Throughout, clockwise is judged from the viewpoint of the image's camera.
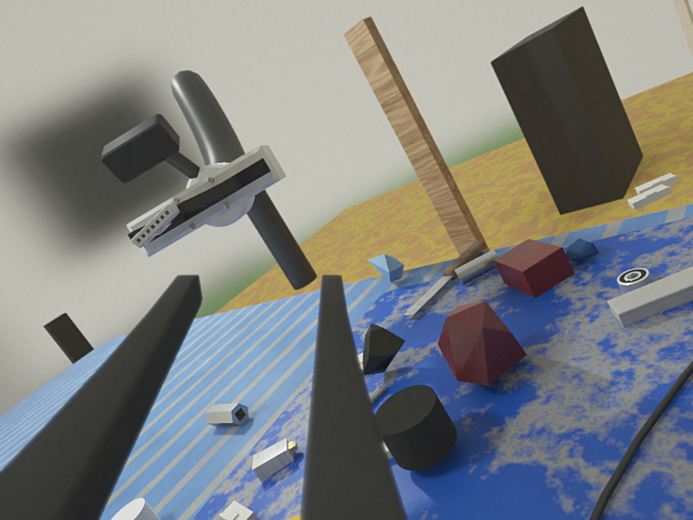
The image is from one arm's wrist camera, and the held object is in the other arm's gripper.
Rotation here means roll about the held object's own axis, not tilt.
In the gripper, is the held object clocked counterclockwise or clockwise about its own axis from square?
counterclockwise
